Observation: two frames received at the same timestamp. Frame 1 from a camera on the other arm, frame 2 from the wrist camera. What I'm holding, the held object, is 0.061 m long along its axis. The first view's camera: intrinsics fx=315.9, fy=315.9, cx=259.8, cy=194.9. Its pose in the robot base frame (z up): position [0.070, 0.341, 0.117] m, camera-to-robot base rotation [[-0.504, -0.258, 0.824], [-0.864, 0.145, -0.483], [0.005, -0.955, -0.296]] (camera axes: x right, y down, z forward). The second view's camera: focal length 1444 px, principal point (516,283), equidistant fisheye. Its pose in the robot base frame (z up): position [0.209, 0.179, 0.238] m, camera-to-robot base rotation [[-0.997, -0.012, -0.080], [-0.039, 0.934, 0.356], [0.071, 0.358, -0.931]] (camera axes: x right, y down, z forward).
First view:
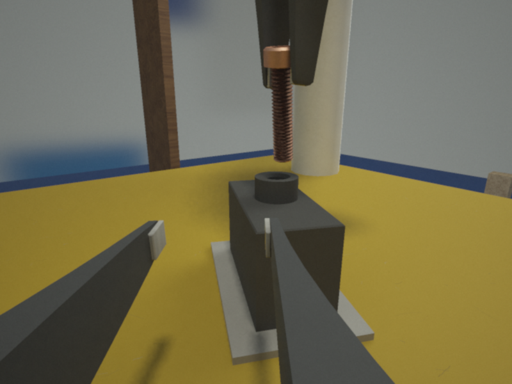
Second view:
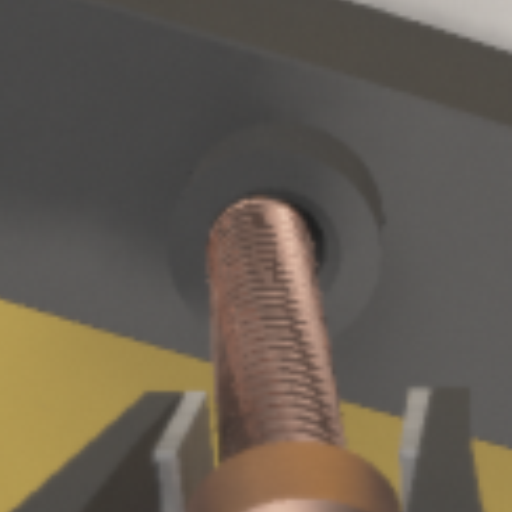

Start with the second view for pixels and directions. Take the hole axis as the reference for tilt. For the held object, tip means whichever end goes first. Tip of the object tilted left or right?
Left
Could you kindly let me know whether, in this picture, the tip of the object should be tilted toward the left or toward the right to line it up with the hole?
The tip should be tilted toward the right.
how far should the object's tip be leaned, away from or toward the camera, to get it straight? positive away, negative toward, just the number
+6°
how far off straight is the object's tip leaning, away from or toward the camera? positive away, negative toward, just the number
-6°
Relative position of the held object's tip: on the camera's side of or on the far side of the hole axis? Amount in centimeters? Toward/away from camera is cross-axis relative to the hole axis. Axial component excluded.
0.5 cm to the camera's side
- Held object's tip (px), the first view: (283,159)
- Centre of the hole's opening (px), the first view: (276,176)
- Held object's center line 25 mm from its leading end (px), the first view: (282,117)
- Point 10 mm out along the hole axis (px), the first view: (276,159)
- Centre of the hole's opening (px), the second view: (273,253)
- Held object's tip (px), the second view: (259,242)
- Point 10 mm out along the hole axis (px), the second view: (265,282)
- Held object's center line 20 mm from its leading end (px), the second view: (268,332)
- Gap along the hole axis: 1.0 cm
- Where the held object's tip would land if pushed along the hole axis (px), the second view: (267,215)
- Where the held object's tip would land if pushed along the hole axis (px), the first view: (282,175)
